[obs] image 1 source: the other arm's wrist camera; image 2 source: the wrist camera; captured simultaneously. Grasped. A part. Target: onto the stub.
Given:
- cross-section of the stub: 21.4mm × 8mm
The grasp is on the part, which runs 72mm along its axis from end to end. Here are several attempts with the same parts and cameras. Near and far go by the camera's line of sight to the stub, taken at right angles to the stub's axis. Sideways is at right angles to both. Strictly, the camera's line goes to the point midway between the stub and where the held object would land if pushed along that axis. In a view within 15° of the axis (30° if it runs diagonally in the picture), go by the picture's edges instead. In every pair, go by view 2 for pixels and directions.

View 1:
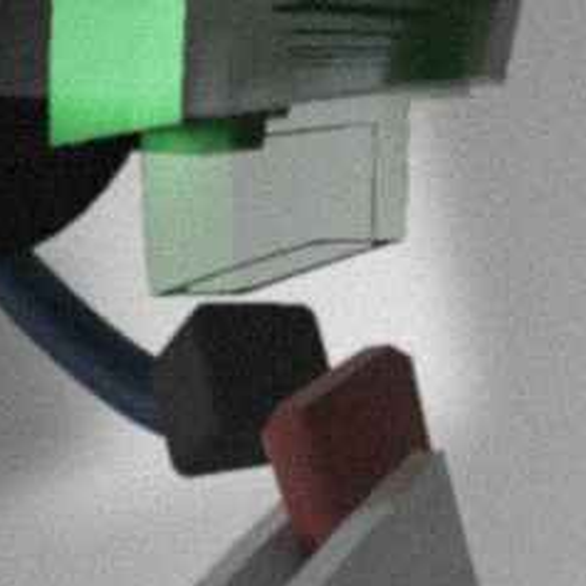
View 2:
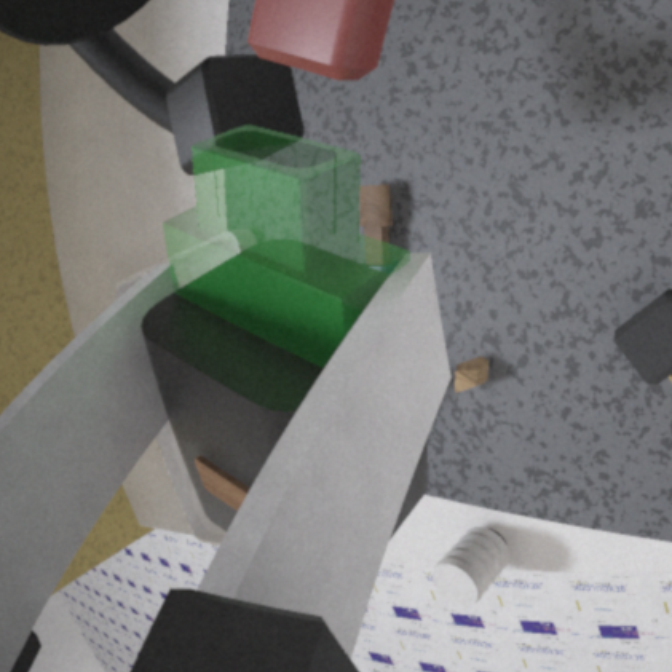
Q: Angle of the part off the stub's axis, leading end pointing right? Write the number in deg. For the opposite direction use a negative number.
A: -8
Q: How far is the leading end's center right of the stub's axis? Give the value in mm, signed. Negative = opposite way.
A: -3.1
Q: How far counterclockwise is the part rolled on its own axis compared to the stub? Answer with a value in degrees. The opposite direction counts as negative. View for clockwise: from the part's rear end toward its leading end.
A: -2

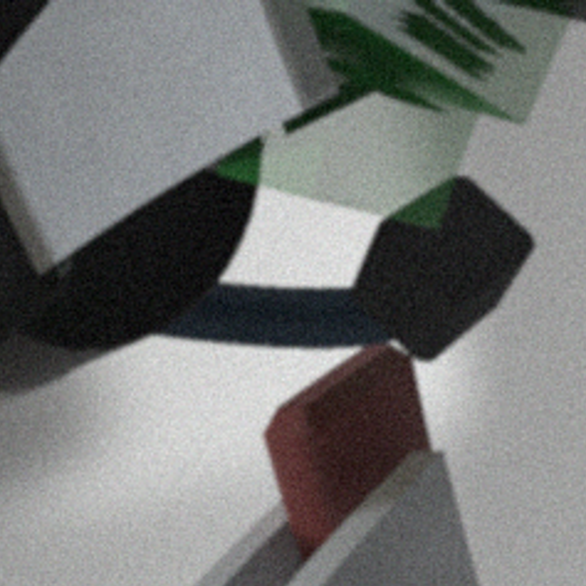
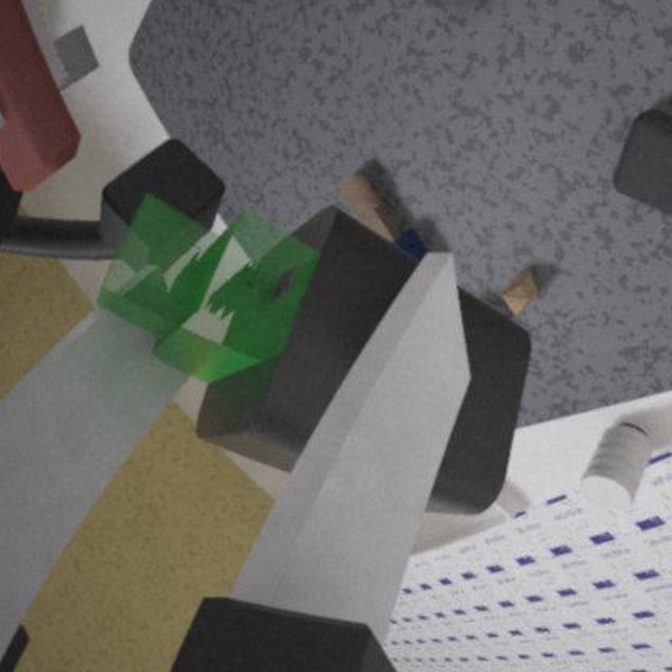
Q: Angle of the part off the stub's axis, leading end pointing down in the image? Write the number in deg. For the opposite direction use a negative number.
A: 26
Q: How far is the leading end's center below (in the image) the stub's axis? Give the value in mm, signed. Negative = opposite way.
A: -2.8
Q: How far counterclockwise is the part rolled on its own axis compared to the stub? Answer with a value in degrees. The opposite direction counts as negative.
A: 2
